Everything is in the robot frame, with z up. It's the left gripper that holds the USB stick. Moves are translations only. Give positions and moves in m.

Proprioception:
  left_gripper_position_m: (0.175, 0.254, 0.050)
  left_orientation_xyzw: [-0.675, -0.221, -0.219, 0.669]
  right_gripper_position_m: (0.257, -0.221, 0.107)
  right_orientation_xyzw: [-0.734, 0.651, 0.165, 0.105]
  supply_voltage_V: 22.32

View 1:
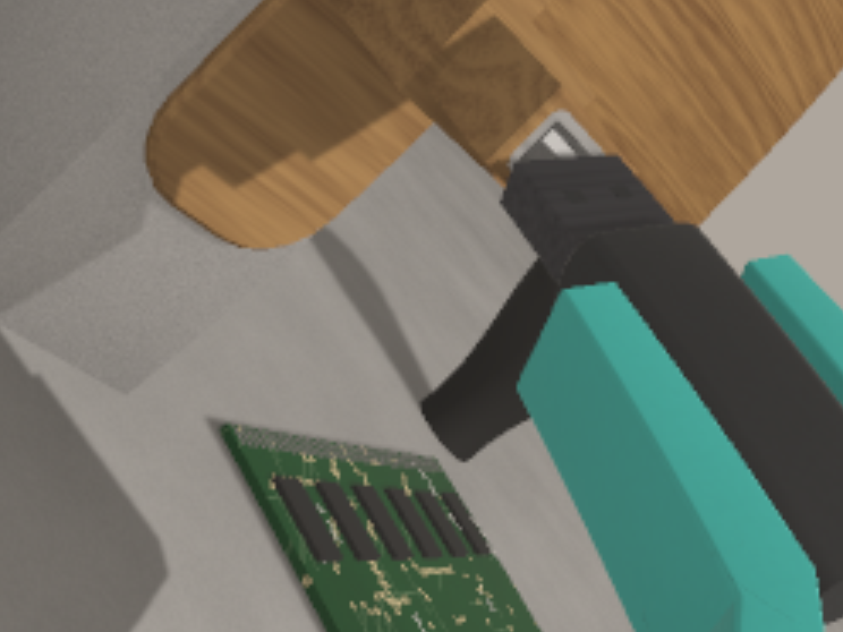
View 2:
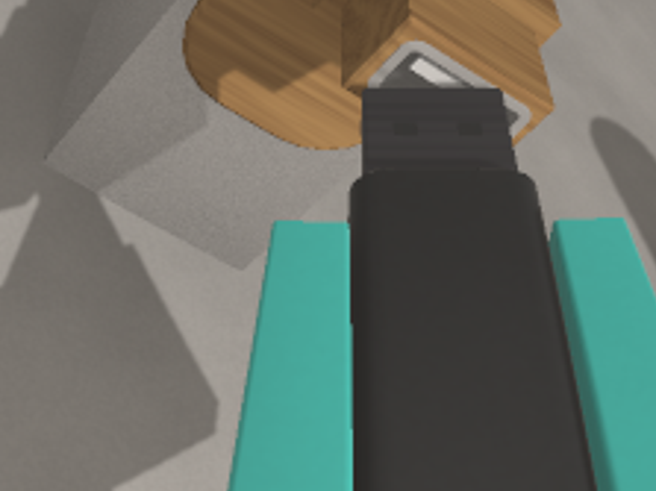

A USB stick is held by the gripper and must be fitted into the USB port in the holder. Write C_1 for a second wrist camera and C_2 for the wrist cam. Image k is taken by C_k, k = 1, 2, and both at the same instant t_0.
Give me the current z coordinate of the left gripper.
0.050
